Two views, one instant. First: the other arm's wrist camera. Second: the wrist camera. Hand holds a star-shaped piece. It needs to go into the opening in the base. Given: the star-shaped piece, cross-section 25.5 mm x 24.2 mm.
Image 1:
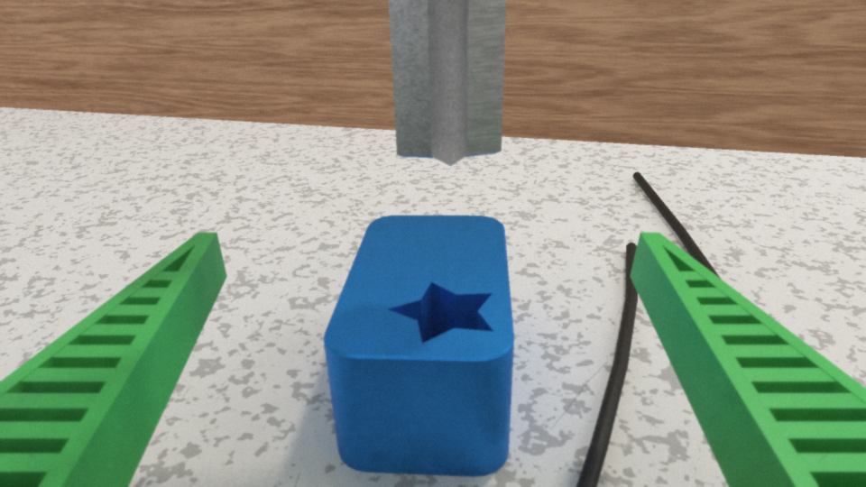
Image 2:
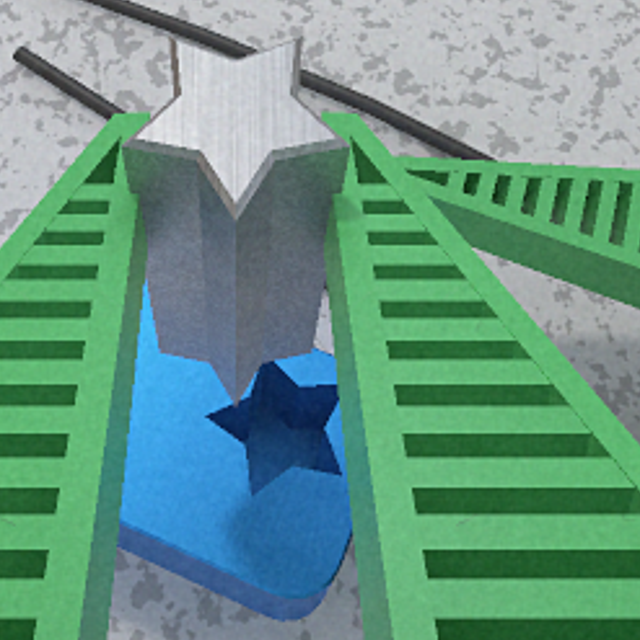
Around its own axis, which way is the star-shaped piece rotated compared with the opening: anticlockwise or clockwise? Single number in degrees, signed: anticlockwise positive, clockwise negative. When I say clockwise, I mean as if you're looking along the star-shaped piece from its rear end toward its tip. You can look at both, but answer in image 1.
+24

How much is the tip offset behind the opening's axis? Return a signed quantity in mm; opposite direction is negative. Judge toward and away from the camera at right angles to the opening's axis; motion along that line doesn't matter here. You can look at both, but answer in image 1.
+10.4

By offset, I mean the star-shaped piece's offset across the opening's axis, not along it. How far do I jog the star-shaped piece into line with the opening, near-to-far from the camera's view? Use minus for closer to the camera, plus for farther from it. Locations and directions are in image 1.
-10.4 mm

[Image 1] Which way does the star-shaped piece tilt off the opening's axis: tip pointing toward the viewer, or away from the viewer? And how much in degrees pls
0°

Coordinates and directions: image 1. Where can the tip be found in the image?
(448, 151)

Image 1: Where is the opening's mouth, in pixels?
(445, 310)

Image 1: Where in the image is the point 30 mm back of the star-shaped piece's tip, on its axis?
(446, 23)

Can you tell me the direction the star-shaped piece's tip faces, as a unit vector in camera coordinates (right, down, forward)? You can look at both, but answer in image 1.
[0.03, 0.89, 0.46]

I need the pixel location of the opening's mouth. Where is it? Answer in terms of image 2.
(281, 423)

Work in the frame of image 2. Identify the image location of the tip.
(235, 331)

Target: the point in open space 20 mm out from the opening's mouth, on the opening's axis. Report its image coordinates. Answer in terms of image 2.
(286, 394)

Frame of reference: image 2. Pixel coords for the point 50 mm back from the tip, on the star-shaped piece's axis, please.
(235, 198)

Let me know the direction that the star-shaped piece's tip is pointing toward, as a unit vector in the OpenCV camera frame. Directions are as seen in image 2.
[0.00, 0.49, 0.87]

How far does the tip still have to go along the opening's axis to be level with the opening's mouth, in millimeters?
40.4 mm

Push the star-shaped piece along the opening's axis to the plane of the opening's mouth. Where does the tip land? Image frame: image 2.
(235, 399)

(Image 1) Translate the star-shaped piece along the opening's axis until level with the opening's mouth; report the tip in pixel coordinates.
(450, 290)
